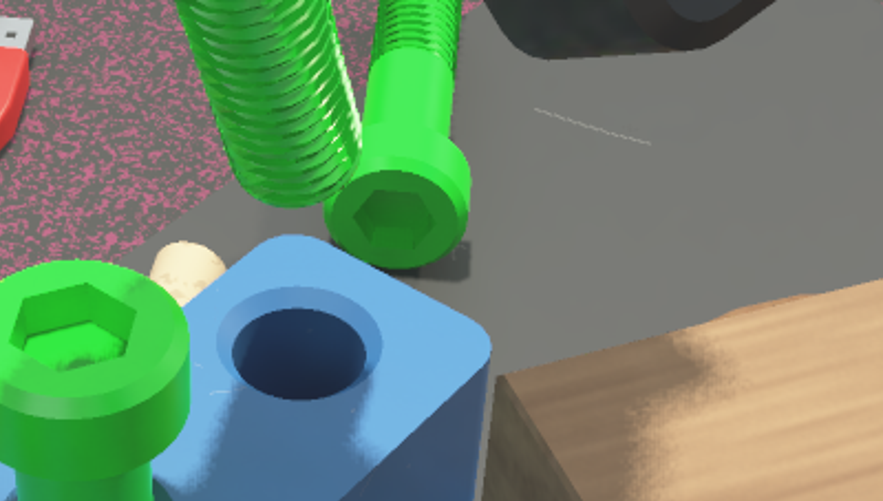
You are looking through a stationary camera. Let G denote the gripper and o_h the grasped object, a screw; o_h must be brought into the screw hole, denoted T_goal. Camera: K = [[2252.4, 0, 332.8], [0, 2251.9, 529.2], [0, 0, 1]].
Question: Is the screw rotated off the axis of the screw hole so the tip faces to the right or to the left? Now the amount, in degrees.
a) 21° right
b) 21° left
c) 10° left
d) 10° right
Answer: d
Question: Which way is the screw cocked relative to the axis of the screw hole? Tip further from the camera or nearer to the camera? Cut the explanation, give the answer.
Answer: further
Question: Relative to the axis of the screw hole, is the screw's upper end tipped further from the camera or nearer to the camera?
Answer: nearer
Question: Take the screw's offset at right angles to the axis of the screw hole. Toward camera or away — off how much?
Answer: 1.4 mm toward the camera.
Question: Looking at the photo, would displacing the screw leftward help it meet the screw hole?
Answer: No
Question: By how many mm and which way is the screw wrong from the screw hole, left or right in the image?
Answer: 0.9 mm left
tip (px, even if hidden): (297, 153)
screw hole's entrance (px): (299, 341)
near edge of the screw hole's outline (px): (298, 389)
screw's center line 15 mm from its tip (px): (275, 79)
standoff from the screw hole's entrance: 31.2 mm
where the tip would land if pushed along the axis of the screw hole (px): (292, 349)
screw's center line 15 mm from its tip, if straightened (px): (300, 45)
